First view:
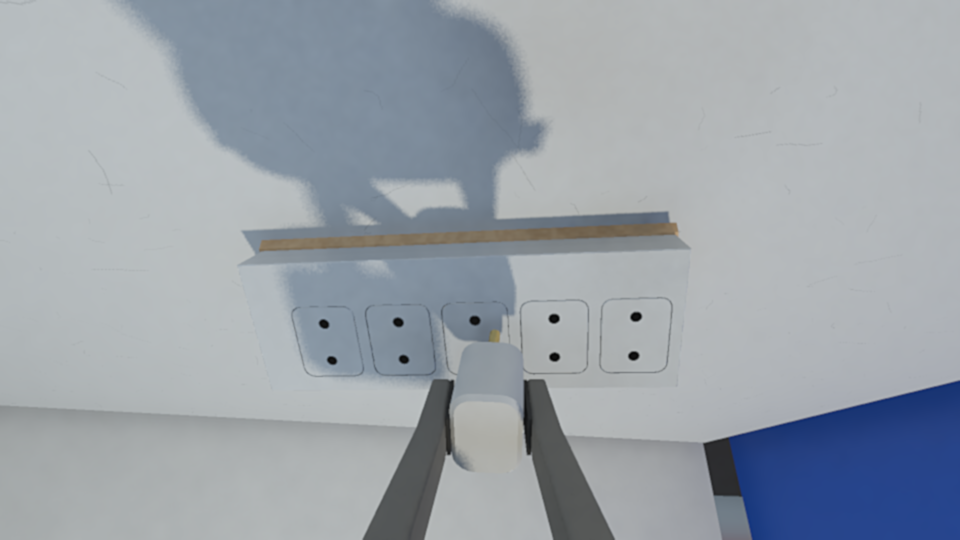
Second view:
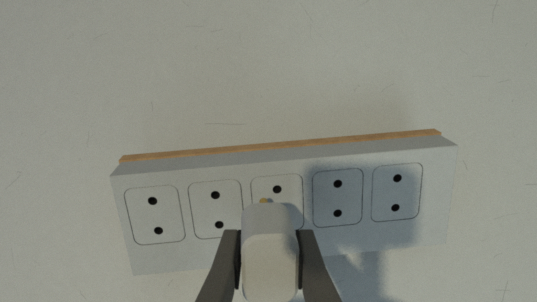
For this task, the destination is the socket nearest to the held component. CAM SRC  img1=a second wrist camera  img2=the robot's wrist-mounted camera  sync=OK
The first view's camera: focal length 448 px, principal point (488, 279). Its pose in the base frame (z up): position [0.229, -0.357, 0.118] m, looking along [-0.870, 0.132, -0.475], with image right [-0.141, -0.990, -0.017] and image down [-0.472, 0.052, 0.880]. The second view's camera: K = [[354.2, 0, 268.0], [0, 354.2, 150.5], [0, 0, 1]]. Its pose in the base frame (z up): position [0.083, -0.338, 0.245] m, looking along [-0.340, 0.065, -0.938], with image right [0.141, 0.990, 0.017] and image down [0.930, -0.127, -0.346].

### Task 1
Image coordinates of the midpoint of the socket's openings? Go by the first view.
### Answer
(476, 339)
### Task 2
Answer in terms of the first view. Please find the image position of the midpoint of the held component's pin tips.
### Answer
(494, 352)
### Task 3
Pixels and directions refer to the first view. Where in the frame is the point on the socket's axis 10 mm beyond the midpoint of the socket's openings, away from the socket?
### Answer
(474, 351)
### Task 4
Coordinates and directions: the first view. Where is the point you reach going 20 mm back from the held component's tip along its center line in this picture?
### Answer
(491, 383)
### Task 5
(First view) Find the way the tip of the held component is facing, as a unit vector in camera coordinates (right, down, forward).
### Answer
[0.07, -0.42, 0.90]
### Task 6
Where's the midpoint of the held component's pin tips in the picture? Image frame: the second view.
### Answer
(263, 217)
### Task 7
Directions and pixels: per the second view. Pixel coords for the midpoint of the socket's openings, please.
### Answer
(278, 204)
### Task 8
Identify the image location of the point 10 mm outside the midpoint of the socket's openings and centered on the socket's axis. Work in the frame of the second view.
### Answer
(279, 213)
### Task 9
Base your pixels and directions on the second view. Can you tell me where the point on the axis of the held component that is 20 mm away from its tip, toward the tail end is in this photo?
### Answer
(266, 236)
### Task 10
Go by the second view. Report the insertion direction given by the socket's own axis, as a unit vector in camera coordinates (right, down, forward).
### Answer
[-0.08, -0.34, 0.94]
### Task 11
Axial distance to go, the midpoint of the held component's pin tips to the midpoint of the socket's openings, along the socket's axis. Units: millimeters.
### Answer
12.2 mm
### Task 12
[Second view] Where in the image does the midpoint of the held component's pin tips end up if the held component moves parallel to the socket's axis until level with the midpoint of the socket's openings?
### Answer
(262, 206)
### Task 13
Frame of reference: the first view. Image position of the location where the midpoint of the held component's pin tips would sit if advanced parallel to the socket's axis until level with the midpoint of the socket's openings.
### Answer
(496, 338)
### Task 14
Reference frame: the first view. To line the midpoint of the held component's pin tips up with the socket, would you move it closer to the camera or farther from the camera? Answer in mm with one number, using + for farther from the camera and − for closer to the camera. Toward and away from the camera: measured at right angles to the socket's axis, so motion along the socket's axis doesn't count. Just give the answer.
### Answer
+2.2
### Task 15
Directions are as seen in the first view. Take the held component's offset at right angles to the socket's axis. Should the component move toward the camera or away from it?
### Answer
away
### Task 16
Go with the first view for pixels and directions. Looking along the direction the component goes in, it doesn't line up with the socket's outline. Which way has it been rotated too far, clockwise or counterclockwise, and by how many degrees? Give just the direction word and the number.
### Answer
clockwise 4
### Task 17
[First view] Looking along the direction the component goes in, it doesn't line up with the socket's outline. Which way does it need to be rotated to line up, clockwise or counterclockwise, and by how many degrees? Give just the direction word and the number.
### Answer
counterclockwise 4
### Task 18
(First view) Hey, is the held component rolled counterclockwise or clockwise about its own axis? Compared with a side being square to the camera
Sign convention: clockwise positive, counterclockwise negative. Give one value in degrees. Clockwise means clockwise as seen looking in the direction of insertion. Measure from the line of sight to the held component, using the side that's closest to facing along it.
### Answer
-5
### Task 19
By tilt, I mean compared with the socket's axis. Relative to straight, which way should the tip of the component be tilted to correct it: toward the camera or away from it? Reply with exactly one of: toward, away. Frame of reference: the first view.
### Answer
away
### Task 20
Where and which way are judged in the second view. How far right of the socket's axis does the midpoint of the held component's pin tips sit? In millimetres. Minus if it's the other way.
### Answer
-9.0
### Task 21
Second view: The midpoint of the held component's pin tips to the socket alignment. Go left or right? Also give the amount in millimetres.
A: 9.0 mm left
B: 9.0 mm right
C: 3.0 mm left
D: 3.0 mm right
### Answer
B
